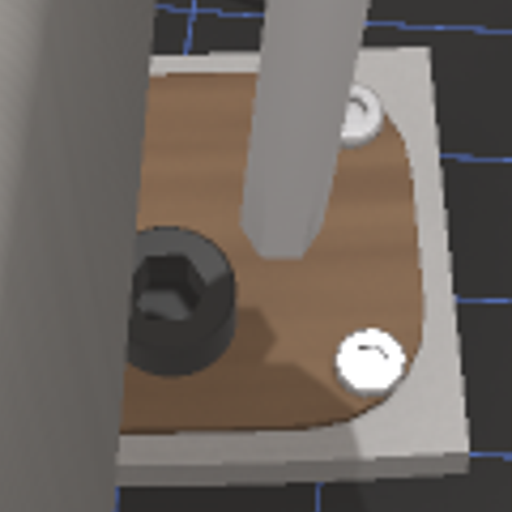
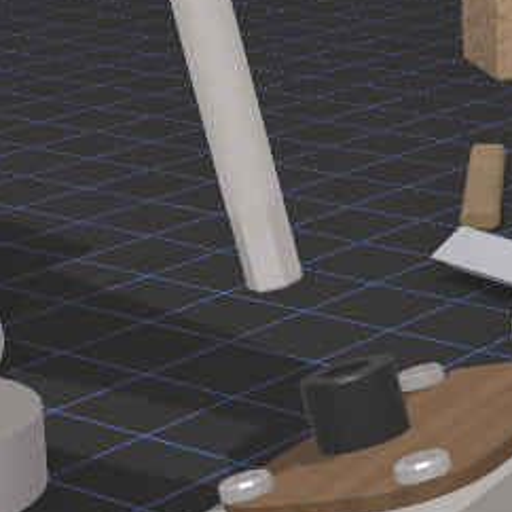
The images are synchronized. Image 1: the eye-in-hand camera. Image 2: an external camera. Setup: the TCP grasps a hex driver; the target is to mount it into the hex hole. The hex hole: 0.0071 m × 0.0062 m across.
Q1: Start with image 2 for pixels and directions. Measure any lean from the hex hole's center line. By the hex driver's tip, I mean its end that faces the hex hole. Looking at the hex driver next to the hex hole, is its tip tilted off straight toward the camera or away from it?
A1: Its tip is tilted off away from the camera.

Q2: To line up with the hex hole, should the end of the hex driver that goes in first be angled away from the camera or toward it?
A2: toward

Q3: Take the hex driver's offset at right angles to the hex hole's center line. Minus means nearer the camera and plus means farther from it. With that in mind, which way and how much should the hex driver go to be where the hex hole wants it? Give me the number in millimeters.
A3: +8.2 mm

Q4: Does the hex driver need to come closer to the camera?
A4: No.

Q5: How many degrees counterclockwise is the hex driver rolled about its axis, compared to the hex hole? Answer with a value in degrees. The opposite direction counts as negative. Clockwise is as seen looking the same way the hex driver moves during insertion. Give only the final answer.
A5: -3.7
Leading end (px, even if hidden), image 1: (280, 227)
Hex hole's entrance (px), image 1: (167, 286)
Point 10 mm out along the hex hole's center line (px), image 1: (163, 251)
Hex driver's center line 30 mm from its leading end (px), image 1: (306, 71)
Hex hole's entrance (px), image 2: (345, 369)
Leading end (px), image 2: (276, 284)
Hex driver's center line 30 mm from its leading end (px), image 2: (212, 43)
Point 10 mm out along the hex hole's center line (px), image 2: (325, 293)
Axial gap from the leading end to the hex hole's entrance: 13.9 mm
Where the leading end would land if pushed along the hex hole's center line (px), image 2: (306, 393)
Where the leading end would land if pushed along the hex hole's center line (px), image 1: (278, 277)

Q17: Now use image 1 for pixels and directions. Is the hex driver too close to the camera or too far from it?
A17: Too far

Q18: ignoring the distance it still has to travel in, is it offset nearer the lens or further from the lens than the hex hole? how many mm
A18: further from the lens, 0.7 mm
